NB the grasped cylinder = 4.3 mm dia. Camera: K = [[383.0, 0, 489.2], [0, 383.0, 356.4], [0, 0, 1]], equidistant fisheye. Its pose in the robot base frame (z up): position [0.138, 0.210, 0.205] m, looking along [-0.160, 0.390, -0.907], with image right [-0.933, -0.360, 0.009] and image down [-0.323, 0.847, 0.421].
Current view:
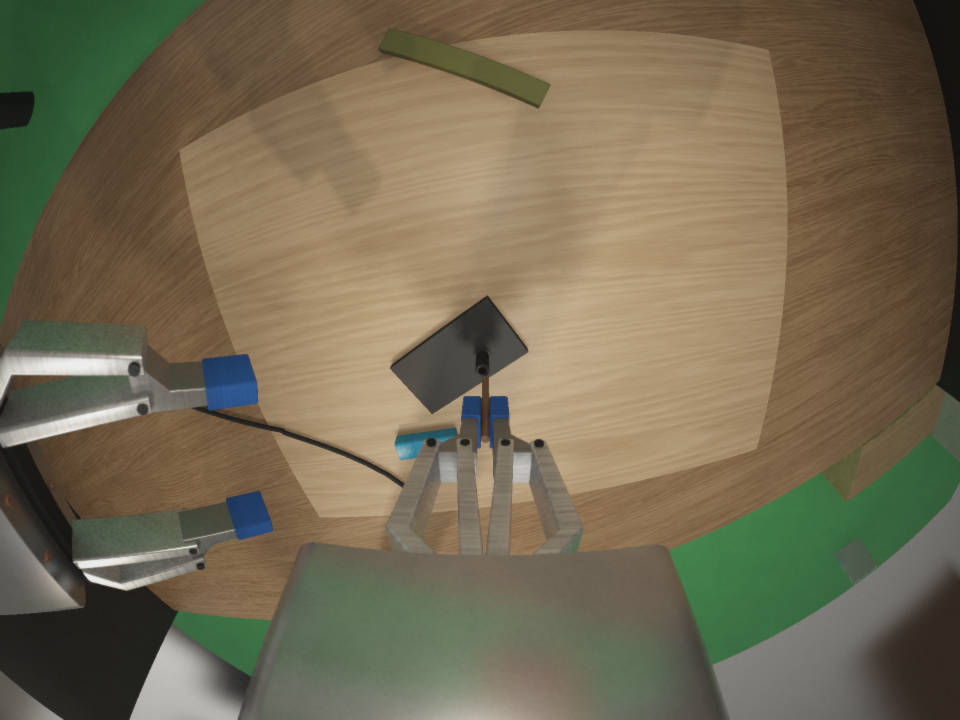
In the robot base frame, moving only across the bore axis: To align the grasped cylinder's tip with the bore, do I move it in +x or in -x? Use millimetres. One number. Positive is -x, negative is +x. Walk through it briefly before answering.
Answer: Move right ≈ -2.2 mm, along [-0.94, -0.35, 0.00]
Move away from the camera ≈ -3.6 mm, along [-0.35, 0.94, 0.00]
x: -2.2 × -0.94 + -3.6 × -0.35 = 3.3 mm
Answer: -3.3
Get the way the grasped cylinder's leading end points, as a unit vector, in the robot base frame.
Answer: [0.00, 0.00, -1.00]
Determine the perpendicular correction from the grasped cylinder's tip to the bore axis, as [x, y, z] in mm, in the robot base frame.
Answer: [3.3, -2.6, 0.0]
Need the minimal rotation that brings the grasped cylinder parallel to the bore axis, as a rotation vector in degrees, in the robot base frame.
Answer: [0, 0, 0]
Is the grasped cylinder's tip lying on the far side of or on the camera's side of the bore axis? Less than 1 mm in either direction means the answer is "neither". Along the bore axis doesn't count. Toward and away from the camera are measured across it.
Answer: far side
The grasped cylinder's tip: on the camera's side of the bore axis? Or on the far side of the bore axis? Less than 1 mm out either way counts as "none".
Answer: far side
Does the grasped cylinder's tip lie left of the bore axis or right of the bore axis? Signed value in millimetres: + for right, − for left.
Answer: 2.2
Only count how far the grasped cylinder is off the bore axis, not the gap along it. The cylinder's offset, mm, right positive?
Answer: 2.2 mm
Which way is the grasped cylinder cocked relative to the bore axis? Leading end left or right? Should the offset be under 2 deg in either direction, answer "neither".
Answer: neither
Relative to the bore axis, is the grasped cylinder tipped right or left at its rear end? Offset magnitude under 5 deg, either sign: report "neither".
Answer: neither
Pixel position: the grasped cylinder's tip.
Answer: (485, 378)
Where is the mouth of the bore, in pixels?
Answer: (482, 371)
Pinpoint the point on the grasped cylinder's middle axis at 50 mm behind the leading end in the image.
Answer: (485, 424)
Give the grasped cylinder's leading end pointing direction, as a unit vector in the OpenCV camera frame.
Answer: [-0.01, -0.42, 0.91]
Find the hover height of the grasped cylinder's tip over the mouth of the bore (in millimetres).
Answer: 3.6 mm
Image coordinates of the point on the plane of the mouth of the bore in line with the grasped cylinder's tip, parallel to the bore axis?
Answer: (485, 376)
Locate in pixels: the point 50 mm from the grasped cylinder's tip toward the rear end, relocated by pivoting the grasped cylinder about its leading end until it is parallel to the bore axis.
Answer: (485, 424)
